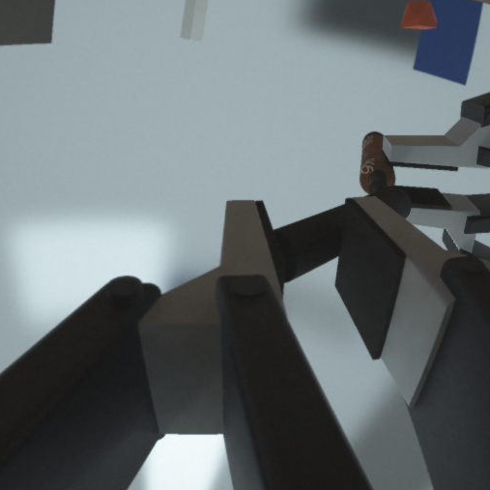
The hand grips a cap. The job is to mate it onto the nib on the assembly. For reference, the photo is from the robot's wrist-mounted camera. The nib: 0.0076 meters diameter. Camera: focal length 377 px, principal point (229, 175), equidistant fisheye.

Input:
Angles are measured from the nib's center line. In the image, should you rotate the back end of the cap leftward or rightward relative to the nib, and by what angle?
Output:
Rightward, 29°
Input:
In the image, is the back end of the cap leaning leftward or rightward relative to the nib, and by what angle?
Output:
Leftward, 29°
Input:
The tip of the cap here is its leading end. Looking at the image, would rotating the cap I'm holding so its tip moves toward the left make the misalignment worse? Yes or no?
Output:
No
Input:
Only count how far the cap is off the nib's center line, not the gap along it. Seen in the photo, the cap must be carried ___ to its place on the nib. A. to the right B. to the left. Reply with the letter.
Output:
B
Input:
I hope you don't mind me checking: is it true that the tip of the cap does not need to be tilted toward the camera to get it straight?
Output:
No
